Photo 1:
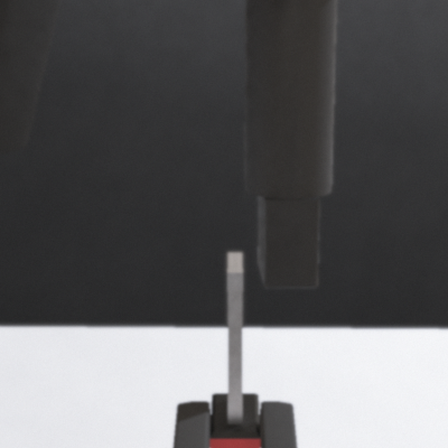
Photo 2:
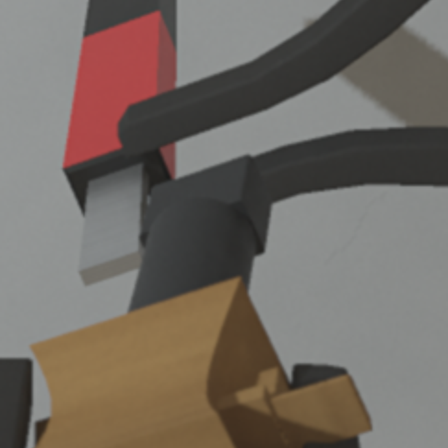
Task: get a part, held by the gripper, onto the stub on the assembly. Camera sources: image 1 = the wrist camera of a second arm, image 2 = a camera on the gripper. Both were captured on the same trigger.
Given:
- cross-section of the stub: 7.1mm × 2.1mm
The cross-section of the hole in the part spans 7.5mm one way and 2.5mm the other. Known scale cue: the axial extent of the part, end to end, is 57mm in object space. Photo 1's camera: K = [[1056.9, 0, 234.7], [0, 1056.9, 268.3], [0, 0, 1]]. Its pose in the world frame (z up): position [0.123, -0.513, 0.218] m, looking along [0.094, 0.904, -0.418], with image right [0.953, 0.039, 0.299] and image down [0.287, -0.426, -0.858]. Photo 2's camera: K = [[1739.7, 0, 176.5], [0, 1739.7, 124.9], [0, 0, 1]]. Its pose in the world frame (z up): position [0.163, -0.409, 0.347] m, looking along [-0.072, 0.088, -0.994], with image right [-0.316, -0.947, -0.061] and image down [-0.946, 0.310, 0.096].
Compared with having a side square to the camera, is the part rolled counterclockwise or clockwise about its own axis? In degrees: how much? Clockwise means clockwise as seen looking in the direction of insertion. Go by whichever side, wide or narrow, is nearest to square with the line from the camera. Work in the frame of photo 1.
counterclockwise, 5.8°
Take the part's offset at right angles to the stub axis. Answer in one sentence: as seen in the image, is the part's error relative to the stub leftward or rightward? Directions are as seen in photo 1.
Its error is rightward.
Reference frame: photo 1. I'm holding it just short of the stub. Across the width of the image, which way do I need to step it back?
To the left.
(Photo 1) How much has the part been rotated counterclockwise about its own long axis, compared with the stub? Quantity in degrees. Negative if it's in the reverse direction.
2.9
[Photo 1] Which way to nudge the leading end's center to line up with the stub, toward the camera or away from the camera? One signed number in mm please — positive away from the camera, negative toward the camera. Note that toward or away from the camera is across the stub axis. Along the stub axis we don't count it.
14.1
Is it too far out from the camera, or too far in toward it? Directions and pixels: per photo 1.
Too far in toward the camera, 14.1 mm.
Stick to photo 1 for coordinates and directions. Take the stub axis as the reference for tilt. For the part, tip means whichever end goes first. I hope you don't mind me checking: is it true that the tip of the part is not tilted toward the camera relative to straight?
No
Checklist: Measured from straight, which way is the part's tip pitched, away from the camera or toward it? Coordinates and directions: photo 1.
The tip is pitched 7.1° toward the camera.
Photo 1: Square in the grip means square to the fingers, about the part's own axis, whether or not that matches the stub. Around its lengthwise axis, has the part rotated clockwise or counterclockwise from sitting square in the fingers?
counterclockwise
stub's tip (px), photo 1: (235, 262)
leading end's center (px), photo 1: (286, 275)
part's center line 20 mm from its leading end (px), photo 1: (289, 114)
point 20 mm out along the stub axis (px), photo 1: (235, 121)
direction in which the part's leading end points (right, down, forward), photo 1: [0.00, 0.96, 0.27]
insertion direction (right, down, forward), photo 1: [0.00, 0.92, 0.39]
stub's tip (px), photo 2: (111, 268)
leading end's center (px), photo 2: (212, 194)
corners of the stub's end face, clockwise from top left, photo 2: (78, 271), (137, 251), (144, 266), (85, 286)
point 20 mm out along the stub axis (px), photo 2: (103, 361)
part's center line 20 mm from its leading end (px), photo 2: (191, 290)
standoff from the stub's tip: 4.1 mm
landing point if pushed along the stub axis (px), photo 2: (212, 178)
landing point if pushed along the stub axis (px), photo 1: (286, 305)
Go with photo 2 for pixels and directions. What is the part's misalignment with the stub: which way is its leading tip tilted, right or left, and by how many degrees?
Right, 6.6 degrees
